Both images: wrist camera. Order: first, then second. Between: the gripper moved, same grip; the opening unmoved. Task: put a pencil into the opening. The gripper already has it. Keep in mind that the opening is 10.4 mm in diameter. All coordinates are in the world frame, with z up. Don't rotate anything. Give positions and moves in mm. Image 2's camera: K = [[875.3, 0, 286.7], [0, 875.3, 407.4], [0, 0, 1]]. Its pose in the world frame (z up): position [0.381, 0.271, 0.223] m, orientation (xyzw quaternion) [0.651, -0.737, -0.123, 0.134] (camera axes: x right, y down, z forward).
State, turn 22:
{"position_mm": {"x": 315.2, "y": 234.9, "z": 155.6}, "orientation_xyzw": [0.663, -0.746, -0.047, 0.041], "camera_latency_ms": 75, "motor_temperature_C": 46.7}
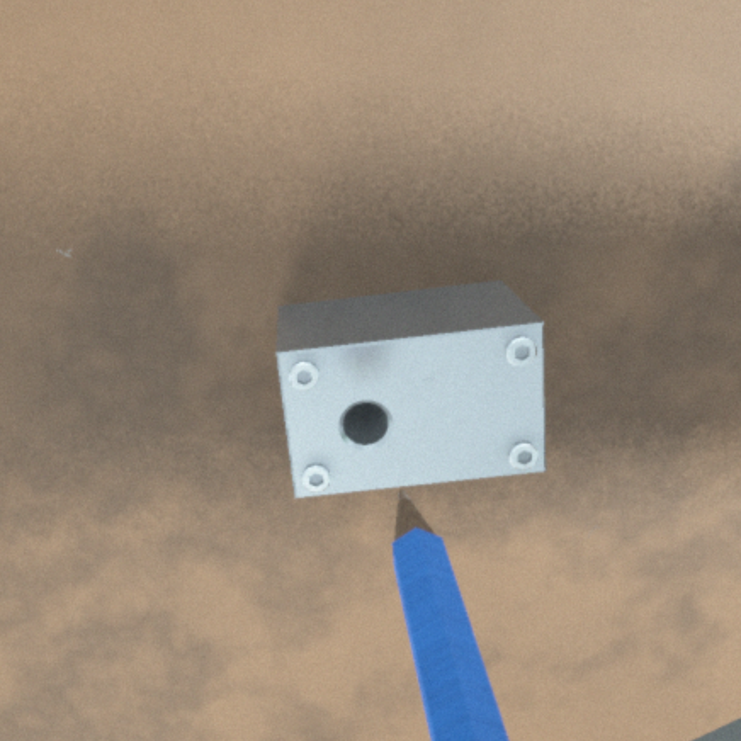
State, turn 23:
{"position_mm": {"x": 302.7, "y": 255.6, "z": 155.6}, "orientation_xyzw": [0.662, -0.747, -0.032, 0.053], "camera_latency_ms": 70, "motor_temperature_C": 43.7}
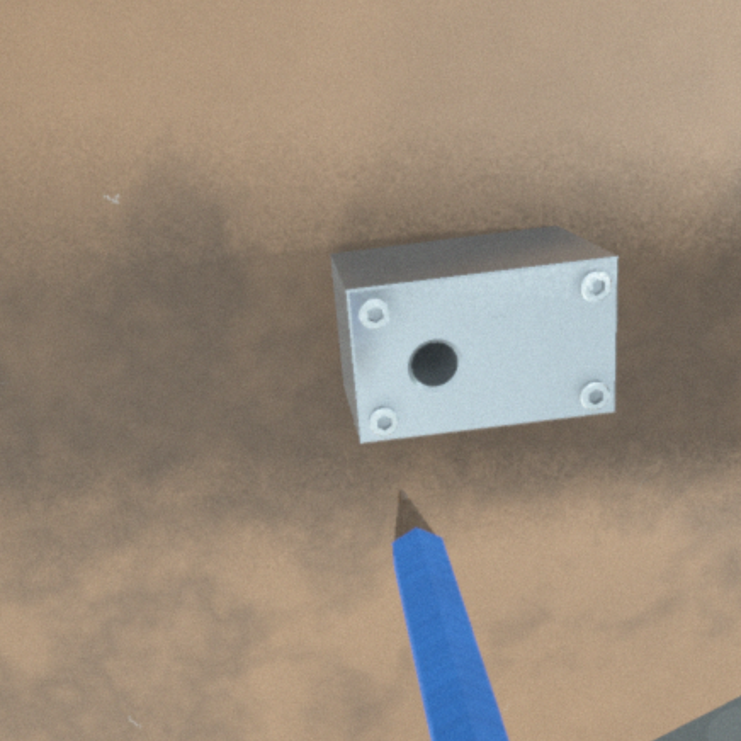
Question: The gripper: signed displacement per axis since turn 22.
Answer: {"x": -12.5, "y": 20.7, "z": 0.0}
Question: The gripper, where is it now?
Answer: {"x": 302.7, "y": 255.6, "z": 155.6}
